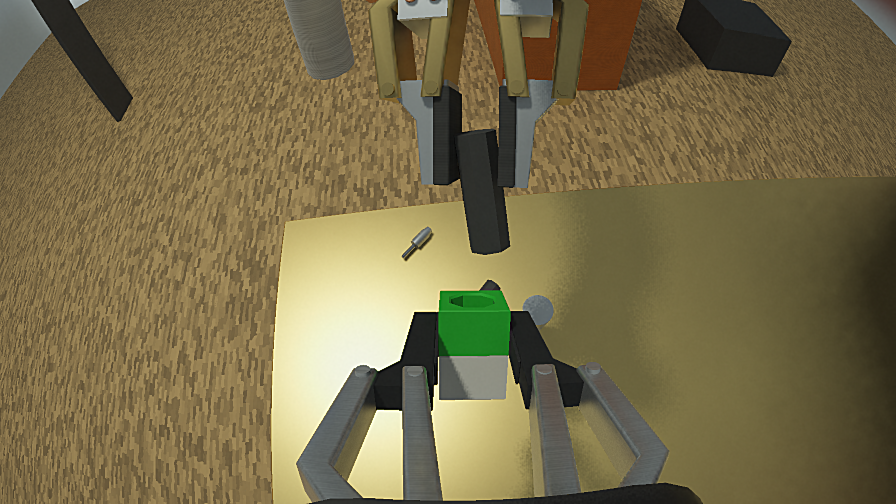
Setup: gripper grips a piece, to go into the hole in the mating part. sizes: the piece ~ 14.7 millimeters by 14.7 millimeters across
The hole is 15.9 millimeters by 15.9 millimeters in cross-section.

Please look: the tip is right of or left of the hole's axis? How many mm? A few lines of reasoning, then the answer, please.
Tip at [490, 246], hole at [472, 299]
Gap along the axis ≈ 18.1 mm
Pushed straight in, it lands at [489, 292]
Its miss has a component of 16.1 px right
Scale that way ≈ 2.63 px/mm
Offset = 16.1 / 2.63 = 6.1 mm
Answer: right, 6.1 mm
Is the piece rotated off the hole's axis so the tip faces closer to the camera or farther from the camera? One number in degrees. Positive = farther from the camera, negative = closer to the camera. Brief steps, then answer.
If it were straight, the piece would be seen about 79° from end-on
It's seen about 69° from end-on
Its back end leans 79 - 69 = 10° closer to the camera, so its tip points farther from the camera
Answer: 10
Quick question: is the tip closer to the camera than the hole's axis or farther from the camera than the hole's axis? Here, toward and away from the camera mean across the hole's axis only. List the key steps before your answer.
Tip at [490, 246], hole at [472, 299]
Gap along the axis ≈ 18.1 mm
Pushed straight in, it lands at [489, 292]
Its miss has a component of 7.7 px farther from the camera
Scale that way ≈ 0.78 px/mm
Offset = 7.7 / 0.78 = 9.9 mm
Answer: farther
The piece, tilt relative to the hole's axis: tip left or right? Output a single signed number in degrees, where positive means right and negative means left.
8
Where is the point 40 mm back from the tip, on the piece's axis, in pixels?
[475, 142]
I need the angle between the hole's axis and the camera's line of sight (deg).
72 deg
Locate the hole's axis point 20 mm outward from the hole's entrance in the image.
[473, 246]
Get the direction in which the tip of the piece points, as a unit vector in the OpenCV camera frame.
[0.16, 0.92, 0.36]
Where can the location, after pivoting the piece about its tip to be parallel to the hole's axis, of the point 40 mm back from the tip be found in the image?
[491, 140]
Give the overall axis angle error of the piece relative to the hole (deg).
14 deg
